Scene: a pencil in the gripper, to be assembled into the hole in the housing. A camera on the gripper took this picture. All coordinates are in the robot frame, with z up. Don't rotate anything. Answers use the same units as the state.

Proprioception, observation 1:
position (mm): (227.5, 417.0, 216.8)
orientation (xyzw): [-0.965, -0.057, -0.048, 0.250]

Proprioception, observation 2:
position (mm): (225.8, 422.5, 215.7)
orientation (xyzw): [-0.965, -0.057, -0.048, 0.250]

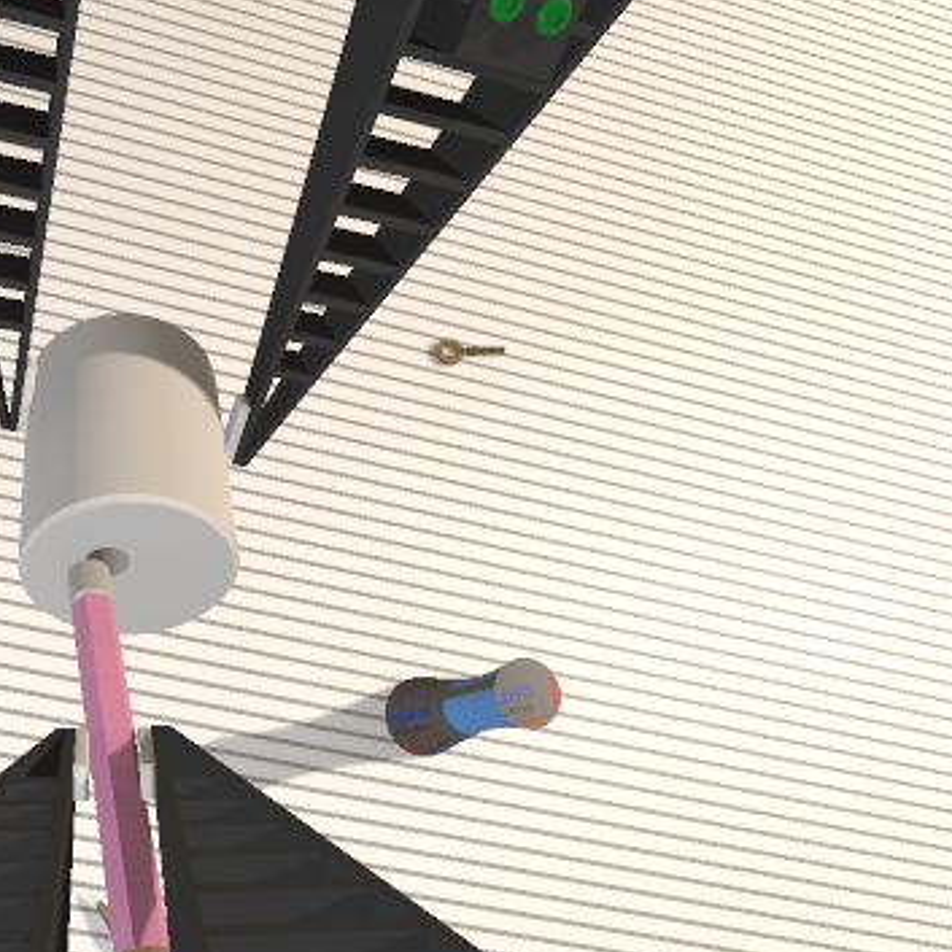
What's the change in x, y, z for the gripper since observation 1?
(-1.7, 5.5, -1.1)
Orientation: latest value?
[-0.965, -0.057, -0.048, 0.250]
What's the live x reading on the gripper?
225.8 mm
